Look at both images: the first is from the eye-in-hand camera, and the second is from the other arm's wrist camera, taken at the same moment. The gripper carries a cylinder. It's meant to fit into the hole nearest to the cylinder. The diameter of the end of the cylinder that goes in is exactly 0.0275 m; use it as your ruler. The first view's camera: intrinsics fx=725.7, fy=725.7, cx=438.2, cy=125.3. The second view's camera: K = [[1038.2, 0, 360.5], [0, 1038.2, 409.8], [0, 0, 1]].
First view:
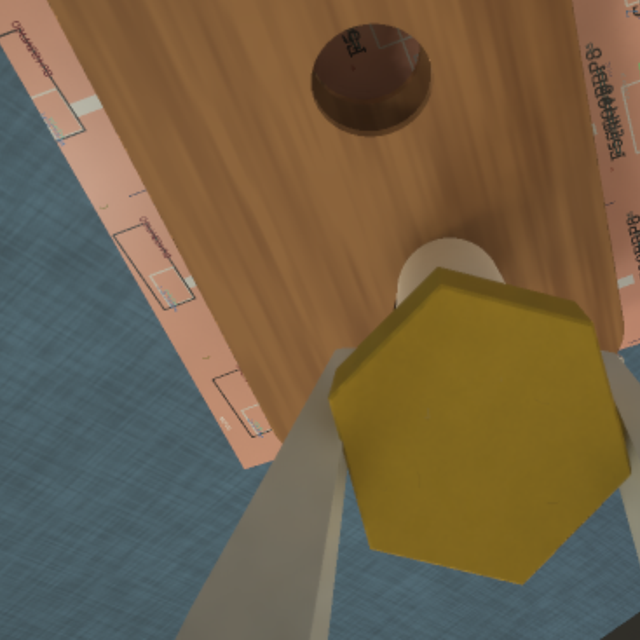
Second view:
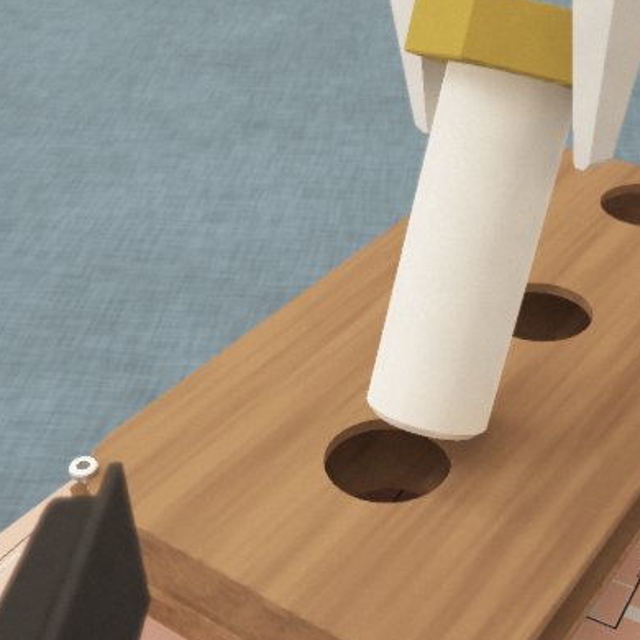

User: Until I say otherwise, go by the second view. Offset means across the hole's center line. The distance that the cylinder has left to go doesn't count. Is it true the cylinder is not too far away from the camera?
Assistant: No

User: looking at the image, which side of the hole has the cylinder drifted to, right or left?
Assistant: right

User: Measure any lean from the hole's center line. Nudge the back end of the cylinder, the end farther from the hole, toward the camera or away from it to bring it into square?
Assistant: Toward the camera

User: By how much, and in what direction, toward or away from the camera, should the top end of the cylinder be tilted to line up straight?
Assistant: 23° toward the camera

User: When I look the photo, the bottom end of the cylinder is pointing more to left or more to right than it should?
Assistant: left

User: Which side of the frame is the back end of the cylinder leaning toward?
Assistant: Right
